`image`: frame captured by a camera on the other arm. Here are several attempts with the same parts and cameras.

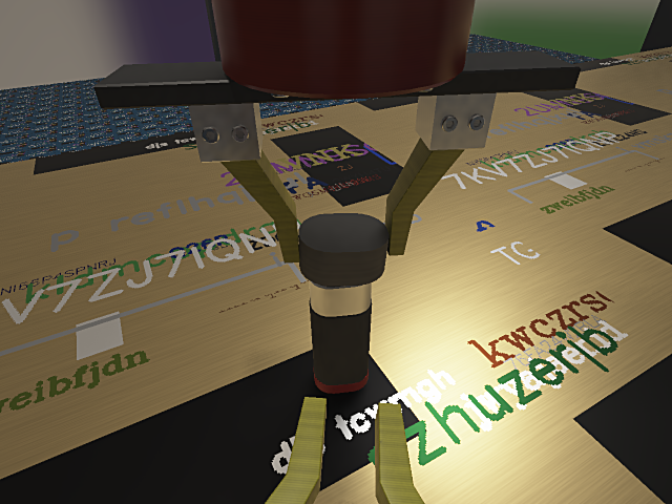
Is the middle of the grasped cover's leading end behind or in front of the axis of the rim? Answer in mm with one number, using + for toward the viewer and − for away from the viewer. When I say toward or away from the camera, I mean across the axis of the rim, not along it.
7

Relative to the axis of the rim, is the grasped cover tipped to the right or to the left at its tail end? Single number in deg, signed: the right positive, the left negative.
3

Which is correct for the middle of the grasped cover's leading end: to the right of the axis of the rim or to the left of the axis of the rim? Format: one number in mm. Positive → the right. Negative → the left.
1

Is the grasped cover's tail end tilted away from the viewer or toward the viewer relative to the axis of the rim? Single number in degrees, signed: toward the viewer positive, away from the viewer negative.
0
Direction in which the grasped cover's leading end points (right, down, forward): [-0.04, 0.80, 0.59]

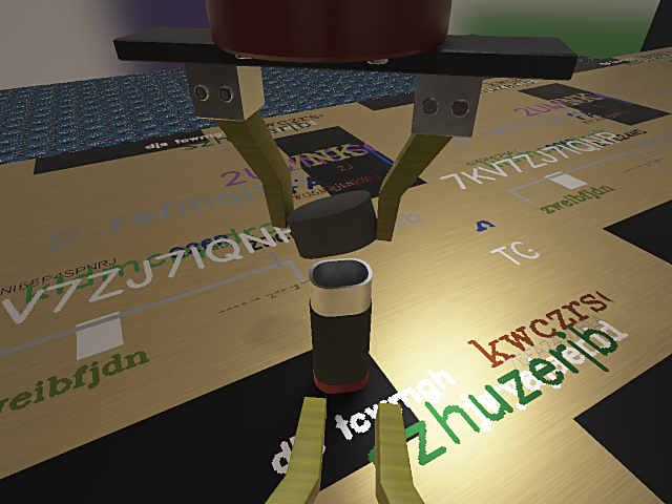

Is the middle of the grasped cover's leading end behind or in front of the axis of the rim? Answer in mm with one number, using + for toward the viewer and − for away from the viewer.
1

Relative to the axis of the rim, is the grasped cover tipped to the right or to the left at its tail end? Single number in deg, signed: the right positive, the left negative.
-17

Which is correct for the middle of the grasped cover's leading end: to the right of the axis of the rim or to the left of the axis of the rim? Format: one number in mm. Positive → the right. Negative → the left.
0

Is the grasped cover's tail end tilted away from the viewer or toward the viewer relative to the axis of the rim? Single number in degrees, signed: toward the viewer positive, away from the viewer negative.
-14
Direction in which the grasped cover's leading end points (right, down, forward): [0.29, 0.89, 0.36]

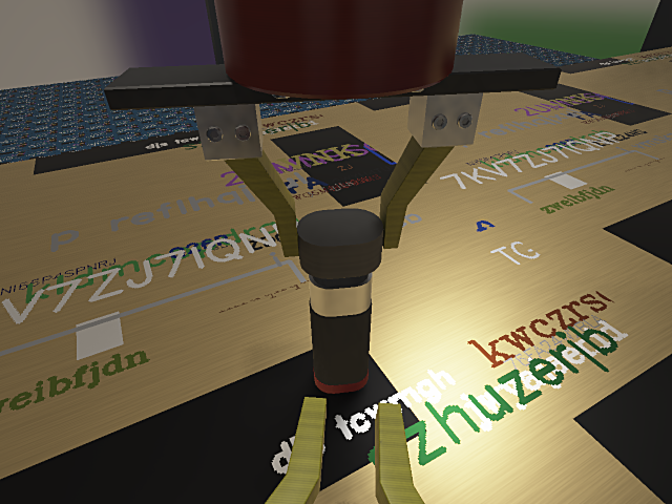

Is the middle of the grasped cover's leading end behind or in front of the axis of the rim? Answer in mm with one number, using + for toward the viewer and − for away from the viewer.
0

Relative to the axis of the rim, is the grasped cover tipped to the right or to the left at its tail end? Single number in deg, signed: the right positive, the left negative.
0

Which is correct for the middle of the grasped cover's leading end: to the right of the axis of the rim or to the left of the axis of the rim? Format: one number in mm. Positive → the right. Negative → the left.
0

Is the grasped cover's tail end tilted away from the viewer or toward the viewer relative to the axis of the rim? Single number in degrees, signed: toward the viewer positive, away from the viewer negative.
0
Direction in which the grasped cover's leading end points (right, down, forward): [0.01, 0.80, 0.60]

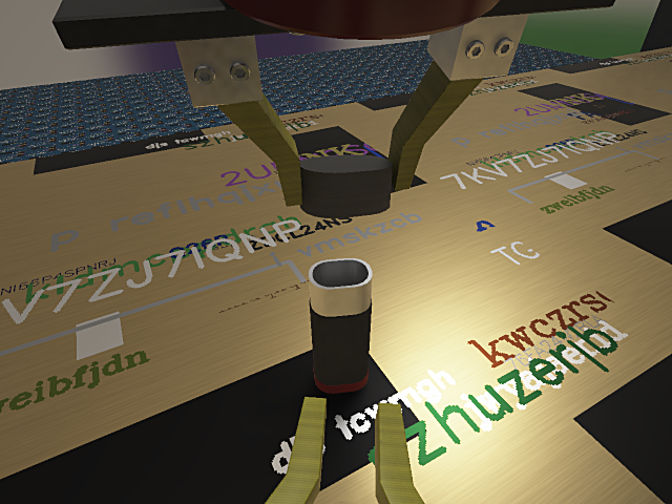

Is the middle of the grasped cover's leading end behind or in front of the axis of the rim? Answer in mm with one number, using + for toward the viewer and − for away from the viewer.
1

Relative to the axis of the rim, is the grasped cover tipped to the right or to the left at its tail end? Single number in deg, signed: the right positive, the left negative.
1

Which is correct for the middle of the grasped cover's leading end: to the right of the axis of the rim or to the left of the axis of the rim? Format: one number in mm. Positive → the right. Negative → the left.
2

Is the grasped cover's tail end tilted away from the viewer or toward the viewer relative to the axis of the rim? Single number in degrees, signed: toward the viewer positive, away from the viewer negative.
-12
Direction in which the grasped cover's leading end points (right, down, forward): [-0.01, 0.91, 0.42]
